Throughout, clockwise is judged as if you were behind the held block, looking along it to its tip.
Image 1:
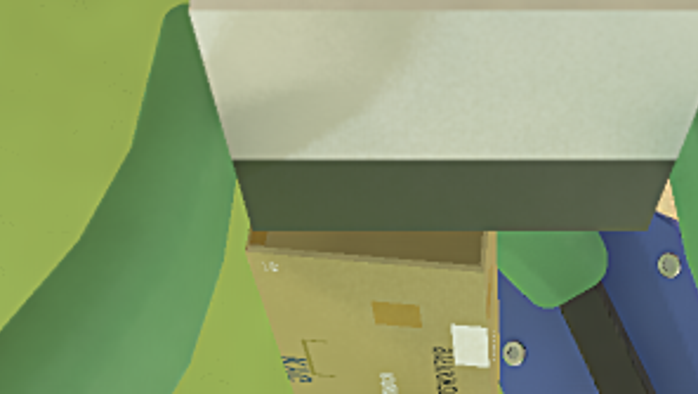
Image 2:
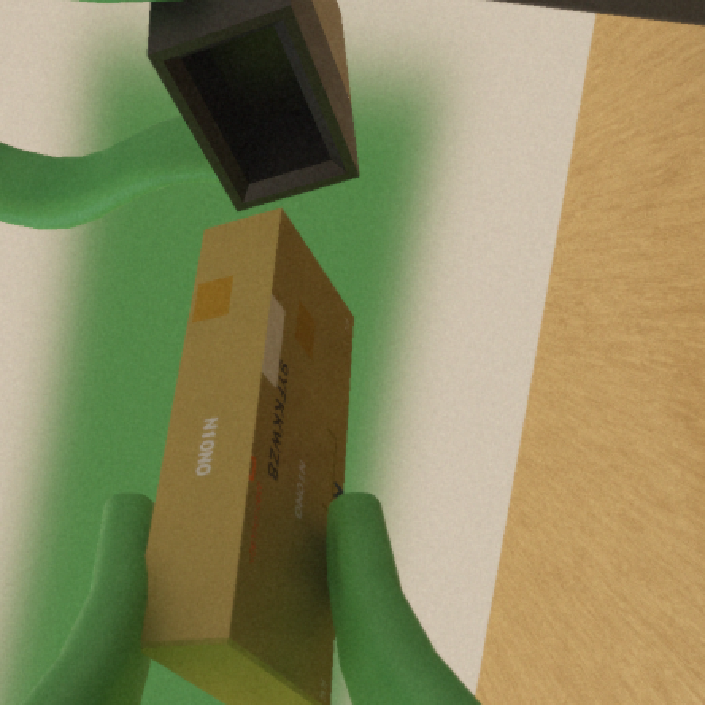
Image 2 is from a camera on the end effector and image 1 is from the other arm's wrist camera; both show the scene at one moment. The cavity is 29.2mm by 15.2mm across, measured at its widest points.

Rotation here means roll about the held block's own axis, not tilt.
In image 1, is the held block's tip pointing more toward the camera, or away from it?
toward

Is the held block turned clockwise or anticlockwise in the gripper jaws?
anticlockwise
